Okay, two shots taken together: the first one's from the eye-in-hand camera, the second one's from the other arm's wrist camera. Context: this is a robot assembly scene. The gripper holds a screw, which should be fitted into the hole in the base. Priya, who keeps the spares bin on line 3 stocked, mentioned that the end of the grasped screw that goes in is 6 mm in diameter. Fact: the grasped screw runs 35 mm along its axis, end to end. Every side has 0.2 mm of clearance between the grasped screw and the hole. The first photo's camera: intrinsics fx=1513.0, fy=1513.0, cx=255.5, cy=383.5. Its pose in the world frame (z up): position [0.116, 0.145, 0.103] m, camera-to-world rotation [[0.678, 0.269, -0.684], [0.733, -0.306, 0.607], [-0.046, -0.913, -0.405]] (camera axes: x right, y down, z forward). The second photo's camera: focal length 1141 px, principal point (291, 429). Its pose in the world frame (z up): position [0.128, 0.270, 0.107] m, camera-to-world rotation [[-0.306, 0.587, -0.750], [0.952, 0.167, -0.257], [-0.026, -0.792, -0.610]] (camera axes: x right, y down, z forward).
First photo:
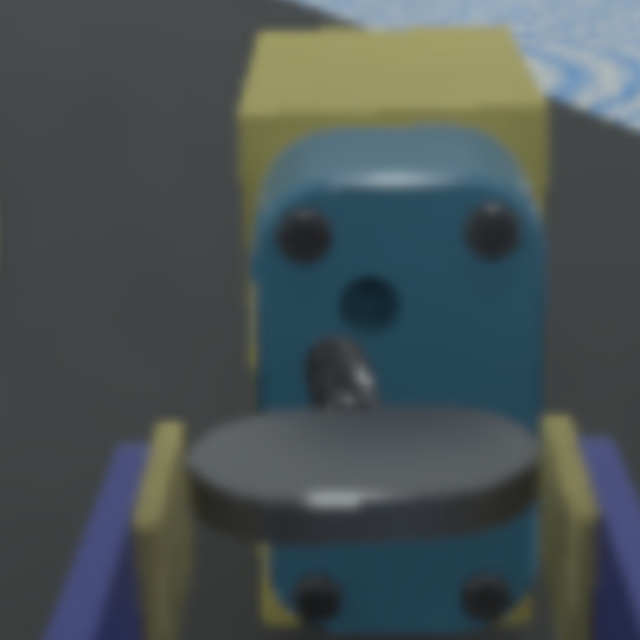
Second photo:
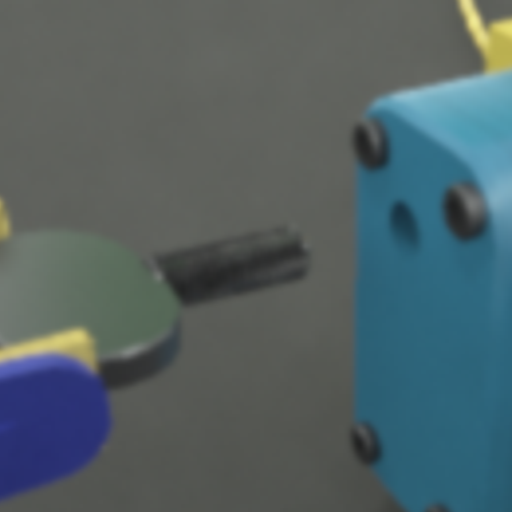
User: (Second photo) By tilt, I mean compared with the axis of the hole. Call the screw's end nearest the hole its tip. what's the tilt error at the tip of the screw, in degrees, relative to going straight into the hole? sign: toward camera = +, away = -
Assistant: -7°

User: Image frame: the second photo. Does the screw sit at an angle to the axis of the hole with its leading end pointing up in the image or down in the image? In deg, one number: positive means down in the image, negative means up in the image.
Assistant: 2

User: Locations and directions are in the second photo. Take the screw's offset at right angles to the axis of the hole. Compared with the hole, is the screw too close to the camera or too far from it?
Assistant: Too far

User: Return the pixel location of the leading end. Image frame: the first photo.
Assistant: (335, 364)

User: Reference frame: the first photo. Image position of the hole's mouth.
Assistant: (369, 306)

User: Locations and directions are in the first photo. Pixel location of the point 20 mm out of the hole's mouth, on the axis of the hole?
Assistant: (372, 389)

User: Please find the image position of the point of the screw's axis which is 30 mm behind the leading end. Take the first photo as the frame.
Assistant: (368, 489)

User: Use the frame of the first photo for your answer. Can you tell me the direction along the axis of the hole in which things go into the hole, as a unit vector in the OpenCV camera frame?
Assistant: [0.06, -0.41, 0.91]

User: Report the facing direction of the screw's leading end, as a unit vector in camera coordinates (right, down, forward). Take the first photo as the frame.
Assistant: [-0.03, -0.32, 0.95]

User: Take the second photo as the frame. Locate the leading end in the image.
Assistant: (296, 252)

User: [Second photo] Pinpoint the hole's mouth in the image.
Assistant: (404, 230)

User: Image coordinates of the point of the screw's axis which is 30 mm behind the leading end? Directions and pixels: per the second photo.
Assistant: (27, 313)

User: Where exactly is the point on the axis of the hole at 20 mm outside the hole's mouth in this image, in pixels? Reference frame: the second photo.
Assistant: (234, 275)

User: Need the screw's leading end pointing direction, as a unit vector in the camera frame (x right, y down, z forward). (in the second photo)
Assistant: [0.85, -0.26, 0.45]

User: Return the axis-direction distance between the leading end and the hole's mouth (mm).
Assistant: 11.4 mm

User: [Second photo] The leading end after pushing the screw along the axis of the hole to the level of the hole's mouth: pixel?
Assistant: (388, 228)

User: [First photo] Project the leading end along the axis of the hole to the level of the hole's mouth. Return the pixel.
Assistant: (335, 319)
